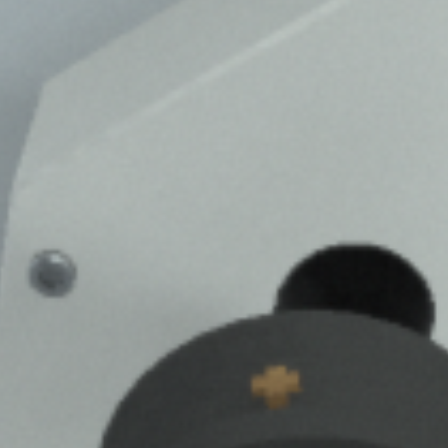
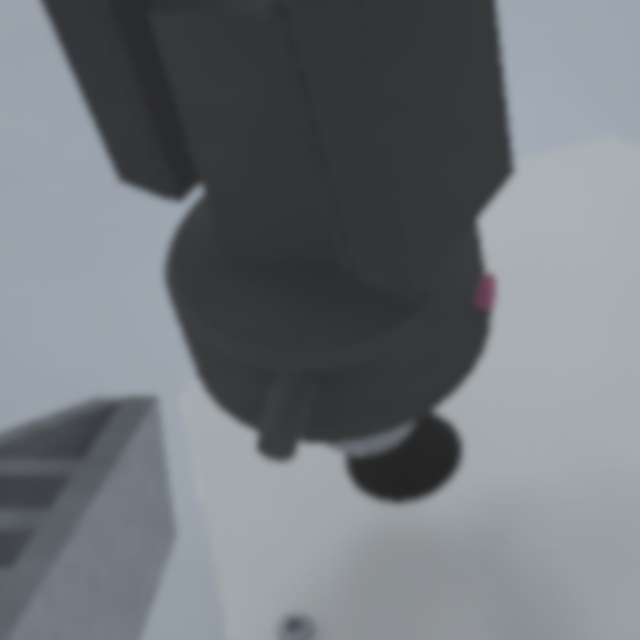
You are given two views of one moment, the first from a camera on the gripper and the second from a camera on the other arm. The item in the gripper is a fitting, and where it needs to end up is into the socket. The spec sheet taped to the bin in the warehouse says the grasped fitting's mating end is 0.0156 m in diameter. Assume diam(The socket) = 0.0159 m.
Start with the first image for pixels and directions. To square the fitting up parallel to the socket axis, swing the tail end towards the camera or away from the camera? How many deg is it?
towards, 0.3°

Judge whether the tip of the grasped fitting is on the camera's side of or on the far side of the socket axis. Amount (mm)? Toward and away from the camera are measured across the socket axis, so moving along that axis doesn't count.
camera's side, 1.6 mm

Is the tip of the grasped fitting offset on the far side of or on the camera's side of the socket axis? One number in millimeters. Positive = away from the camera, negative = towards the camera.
-1.6
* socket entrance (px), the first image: (354, 315)
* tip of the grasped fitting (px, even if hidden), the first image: (309, 385)
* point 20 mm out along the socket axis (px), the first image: (355, 425)
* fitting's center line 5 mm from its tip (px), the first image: (309, 414)
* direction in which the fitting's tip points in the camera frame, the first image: [-0.03, -0.67, 0.74]
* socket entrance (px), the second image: (403, 454)
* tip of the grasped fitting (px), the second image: (364, 411)
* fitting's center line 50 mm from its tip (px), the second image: (293, 137)
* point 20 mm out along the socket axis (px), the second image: (380, 367)
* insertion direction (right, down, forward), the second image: [0.06, 0.57, 0.82]
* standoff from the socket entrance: 15.6 mm
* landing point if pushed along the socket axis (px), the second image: (383, 478)
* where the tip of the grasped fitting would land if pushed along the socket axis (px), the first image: (311, 302)

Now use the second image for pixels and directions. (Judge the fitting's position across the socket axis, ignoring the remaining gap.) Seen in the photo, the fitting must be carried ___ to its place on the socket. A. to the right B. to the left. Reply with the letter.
A
